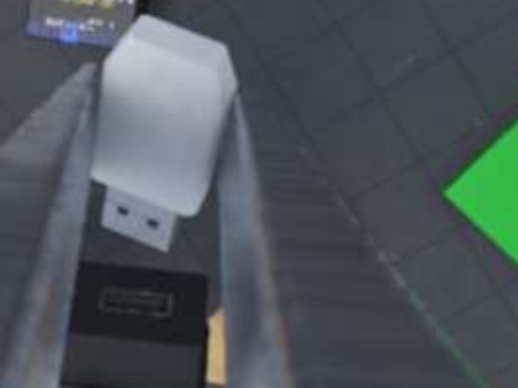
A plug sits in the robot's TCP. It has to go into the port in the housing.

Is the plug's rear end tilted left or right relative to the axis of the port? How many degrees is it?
Right, 5°

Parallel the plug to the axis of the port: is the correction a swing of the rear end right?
No

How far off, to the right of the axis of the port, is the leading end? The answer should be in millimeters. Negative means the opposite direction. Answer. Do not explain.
-0.4

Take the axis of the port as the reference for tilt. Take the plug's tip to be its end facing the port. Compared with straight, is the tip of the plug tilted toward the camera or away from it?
The tip is tilted 10° away from the camera.

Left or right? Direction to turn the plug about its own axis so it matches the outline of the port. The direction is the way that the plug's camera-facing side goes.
Right

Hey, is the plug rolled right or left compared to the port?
Left

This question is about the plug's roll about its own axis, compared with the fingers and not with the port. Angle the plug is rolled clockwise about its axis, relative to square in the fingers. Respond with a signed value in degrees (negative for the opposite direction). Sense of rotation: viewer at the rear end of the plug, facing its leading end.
19

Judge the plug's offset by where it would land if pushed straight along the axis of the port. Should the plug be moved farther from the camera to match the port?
Yes

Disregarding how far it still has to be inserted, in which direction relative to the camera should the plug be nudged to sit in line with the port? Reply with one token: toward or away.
away

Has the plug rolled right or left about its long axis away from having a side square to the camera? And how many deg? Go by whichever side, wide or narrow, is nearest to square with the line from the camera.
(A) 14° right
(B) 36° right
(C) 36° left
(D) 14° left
D
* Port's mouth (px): [135, 301]
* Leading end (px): [138, 229]
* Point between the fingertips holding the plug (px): [160, 115]
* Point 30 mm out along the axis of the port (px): [144, 172]
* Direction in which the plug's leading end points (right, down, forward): [-0.18, 0.70, 0.69]
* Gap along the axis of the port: 22.1 mm
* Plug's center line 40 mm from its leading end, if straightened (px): [152, 18]
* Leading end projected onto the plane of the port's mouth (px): [132, 323]
